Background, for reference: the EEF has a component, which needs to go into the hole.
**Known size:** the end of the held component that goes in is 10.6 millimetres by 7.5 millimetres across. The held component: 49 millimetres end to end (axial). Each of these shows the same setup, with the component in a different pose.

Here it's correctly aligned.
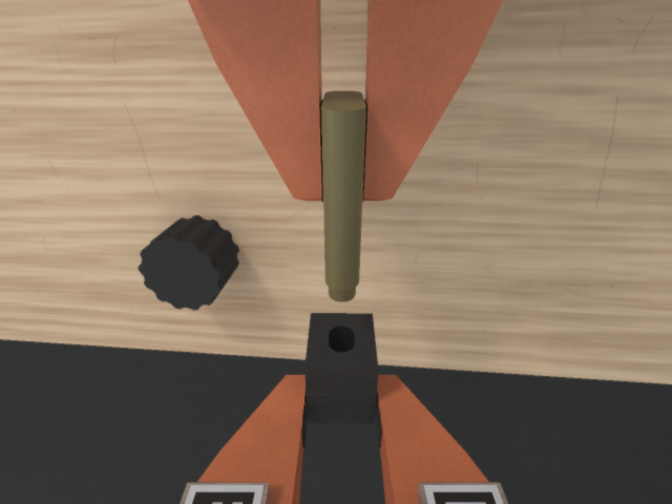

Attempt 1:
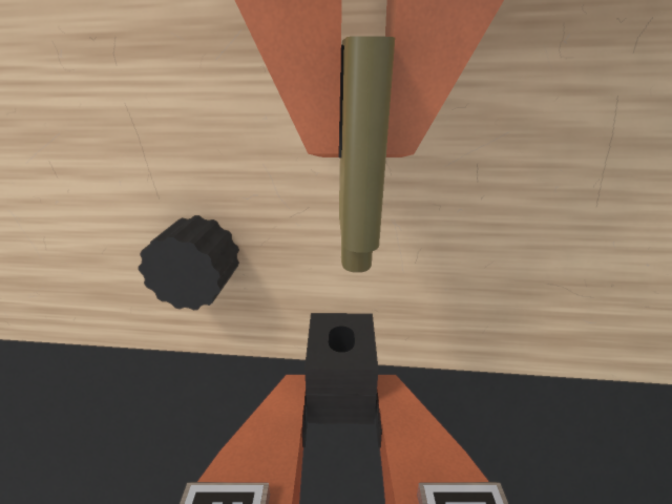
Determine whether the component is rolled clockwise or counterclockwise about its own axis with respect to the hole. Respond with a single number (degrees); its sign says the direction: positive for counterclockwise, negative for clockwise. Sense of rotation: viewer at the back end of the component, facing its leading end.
3
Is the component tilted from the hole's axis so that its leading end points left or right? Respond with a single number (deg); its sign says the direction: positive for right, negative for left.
-1
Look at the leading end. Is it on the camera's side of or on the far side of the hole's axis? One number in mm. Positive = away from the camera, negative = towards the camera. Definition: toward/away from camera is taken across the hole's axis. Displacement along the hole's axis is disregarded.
-3
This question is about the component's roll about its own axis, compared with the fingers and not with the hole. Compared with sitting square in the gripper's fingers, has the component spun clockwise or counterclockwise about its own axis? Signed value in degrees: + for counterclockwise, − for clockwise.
0
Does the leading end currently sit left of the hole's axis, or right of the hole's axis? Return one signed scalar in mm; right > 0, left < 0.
4
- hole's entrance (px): x=341, y=338
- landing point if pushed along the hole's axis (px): x=353, y=345

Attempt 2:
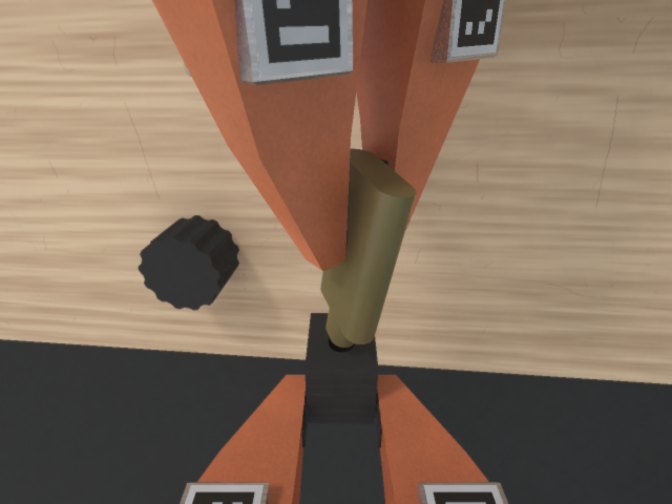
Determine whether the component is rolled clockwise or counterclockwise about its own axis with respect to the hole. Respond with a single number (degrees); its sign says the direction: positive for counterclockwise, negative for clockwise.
22
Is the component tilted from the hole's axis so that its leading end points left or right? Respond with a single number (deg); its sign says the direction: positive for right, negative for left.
-8
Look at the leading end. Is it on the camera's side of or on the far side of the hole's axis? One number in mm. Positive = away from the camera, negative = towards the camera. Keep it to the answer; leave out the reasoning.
-4
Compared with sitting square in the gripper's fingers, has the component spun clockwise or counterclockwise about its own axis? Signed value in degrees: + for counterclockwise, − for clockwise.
-17
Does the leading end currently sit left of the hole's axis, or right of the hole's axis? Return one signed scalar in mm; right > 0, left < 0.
0
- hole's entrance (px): x=341, y=338
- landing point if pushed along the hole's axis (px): x=340, y=347

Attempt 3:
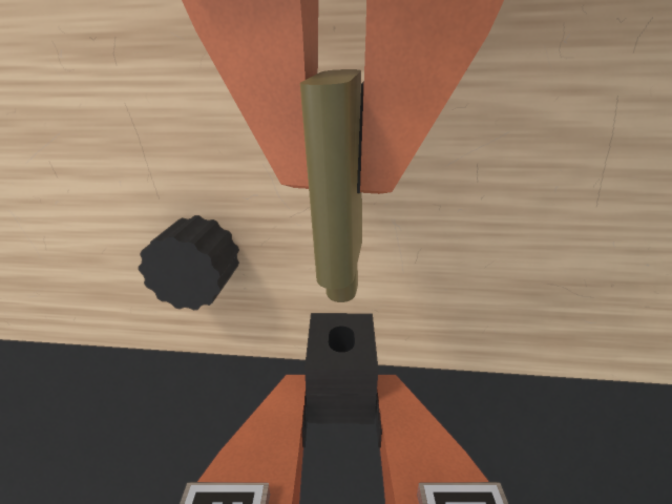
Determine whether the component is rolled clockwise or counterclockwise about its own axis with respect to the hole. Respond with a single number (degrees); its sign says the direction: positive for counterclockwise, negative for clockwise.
-9
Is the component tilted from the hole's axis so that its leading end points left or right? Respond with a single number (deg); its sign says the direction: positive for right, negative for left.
2
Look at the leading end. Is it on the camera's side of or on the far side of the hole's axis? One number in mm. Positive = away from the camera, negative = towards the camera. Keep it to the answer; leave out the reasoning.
-6
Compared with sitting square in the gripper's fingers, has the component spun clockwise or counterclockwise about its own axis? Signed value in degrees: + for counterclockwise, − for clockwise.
0
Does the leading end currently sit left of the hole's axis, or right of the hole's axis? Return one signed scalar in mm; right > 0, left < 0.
0
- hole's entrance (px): x=341, y=338
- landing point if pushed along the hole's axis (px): x=341, y=355

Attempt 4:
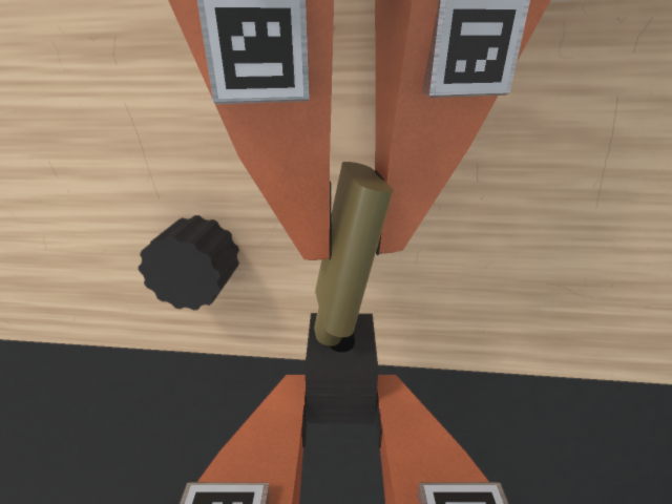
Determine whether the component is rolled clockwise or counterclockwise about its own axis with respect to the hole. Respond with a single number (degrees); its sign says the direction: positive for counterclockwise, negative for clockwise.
11
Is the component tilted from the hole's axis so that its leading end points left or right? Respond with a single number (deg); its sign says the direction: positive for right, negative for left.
-12
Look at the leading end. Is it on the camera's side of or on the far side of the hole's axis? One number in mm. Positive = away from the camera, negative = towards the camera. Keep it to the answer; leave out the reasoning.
1
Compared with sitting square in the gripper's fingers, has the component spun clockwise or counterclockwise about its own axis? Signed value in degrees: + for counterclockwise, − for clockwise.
0
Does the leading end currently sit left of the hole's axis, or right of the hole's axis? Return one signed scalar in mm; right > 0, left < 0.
-4
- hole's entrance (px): x=341, y=338
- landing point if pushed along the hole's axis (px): x=327, y=336

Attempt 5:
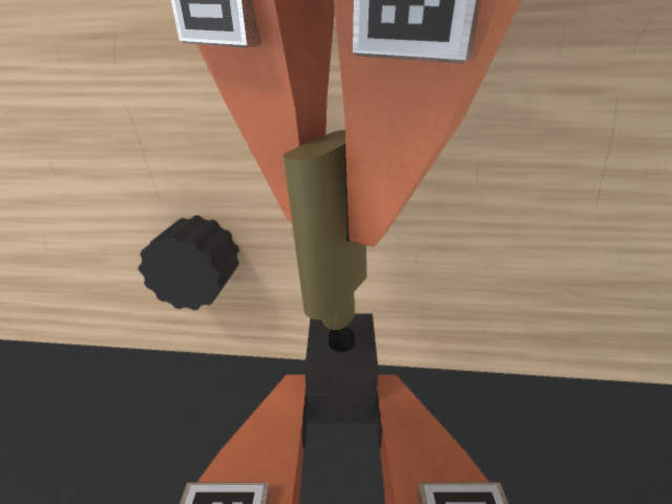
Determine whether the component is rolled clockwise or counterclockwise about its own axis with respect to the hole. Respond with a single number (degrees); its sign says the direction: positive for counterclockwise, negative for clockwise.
-31
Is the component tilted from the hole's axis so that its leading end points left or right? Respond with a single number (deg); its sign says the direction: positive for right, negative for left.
3
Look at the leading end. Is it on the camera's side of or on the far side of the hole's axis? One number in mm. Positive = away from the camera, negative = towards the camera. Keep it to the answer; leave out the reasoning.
-1
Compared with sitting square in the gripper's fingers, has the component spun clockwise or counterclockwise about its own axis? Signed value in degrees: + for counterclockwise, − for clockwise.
-2
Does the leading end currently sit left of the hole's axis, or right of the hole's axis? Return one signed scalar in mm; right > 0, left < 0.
-1
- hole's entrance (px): x=341, y=338
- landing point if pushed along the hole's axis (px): x=339, y=341

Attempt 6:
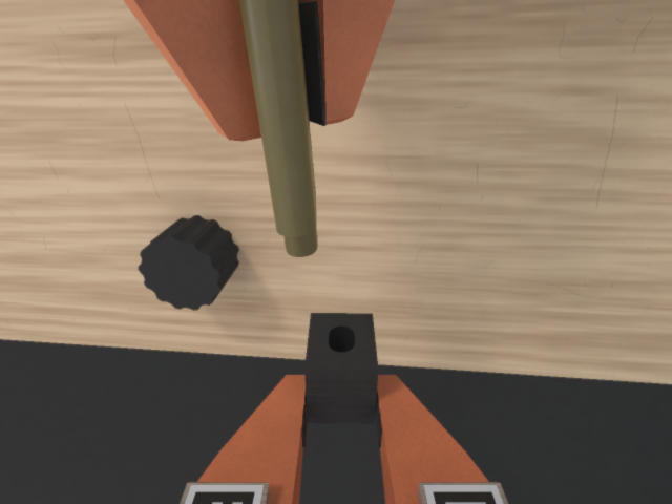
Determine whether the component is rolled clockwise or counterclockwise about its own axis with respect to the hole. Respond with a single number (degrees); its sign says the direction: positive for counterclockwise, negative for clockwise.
4
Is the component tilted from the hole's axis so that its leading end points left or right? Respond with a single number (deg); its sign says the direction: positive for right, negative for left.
3
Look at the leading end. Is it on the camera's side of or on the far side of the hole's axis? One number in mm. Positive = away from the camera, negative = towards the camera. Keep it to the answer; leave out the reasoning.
-5
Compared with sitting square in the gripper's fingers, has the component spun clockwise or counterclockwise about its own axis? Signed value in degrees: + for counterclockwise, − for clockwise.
-28
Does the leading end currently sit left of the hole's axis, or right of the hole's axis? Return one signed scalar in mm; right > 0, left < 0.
-10
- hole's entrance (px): x=341, y=338
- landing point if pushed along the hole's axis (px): x=308, y=352

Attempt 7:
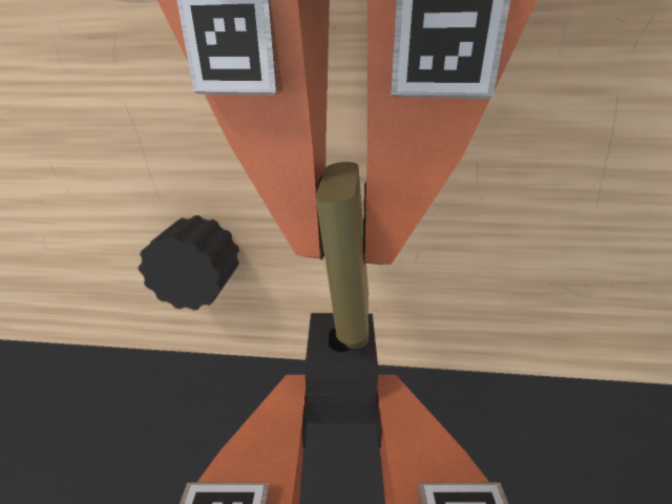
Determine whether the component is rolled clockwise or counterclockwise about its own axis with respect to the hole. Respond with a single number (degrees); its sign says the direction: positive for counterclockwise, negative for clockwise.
-5
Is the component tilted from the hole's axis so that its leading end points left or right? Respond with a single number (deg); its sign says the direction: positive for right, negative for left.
6
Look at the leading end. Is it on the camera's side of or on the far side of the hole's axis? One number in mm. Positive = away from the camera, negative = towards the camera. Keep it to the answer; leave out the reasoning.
0
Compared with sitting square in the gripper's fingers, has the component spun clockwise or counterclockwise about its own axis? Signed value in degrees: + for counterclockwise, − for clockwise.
7
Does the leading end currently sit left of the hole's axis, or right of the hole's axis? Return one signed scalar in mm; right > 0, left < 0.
4
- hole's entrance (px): x=341, y=338
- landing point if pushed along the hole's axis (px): x=356, y=338
